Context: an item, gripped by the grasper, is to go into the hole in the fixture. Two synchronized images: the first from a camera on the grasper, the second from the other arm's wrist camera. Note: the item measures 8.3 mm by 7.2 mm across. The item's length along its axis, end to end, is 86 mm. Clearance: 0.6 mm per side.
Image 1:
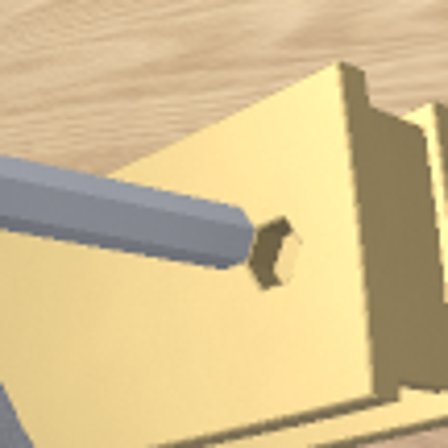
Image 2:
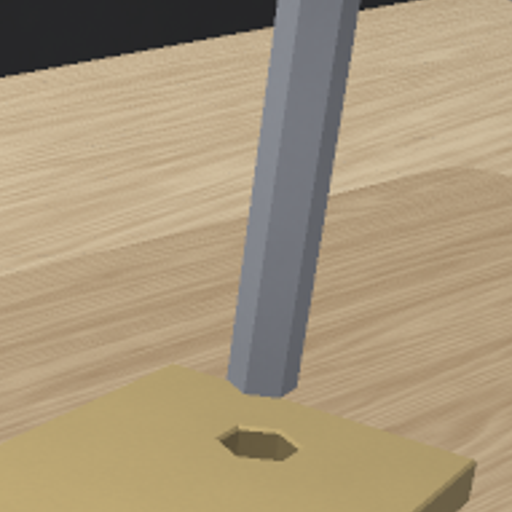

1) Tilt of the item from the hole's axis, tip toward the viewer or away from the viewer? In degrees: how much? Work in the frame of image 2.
away, 2 degrees
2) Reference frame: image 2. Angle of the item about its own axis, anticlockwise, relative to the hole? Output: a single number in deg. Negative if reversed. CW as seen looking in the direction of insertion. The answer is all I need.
+1
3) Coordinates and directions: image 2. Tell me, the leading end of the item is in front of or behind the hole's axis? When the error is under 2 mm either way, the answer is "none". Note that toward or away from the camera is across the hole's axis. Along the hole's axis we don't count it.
none
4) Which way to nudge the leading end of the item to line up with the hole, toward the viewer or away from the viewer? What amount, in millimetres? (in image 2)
toward, 0.3 mm
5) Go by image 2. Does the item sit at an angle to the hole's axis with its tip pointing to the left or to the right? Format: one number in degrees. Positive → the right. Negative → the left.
-1
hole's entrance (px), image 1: (272, 253)
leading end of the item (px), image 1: (232, 238)
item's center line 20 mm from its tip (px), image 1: (113, 214)
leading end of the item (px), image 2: (261, 383)
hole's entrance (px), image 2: (259, 442)
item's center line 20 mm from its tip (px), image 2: (286, 217)
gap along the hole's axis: 7.4 mm
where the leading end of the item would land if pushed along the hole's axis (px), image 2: (254, 441)
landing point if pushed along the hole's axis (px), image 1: (271, 248)
